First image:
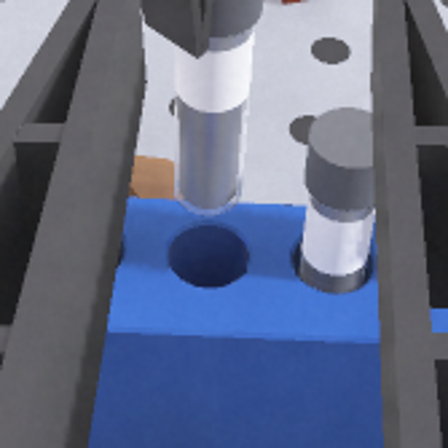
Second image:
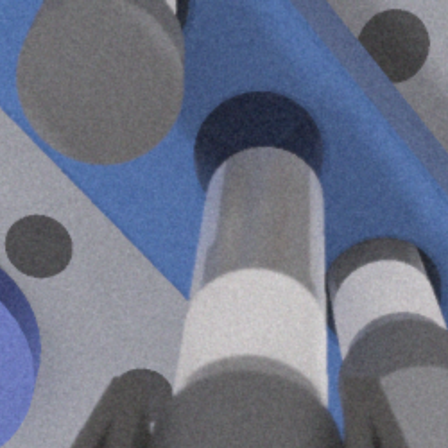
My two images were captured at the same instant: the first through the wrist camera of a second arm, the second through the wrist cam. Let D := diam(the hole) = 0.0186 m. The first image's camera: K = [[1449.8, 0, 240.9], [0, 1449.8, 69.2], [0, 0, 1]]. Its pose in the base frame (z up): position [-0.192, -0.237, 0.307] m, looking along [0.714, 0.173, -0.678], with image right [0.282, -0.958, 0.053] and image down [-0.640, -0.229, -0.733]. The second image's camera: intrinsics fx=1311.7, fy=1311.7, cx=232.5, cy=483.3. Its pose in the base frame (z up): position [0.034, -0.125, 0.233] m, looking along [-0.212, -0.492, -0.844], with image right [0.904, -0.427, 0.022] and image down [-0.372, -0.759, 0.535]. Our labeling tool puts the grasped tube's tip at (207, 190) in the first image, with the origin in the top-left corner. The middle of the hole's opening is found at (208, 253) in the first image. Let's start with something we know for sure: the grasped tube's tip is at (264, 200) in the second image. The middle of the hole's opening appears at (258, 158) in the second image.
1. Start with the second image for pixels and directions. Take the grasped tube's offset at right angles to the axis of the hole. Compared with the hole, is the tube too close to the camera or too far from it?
Too close

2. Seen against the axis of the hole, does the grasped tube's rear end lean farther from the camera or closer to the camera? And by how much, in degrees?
2° farther

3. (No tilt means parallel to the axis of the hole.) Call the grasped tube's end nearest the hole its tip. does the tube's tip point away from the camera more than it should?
no

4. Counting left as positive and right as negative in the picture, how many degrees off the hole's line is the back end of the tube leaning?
4°

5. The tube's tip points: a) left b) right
b
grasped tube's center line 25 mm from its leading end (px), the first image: (211, 116)
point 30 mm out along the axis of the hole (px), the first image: (213, 162)
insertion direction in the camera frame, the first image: [-0.05, 0.73, 0.68]
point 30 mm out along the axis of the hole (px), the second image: (268, 238)
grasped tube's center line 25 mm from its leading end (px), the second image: (258, 289)
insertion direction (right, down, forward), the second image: [-0.02, -0.54, 0.84]
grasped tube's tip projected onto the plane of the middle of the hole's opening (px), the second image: (258, 149)
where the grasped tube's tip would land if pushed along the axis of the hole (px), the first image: (204, 250)

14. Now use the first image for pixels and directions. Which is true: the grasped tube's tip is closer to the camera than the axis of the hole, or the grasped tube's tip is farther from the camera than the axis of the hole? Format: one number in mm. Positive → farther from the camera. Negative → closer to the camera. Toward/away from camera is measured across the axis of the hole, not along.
+1

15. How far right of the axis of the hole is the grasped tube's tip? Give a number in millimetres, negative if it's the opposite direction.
-1

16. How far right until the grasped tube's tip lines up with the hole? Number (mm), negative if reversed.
+1
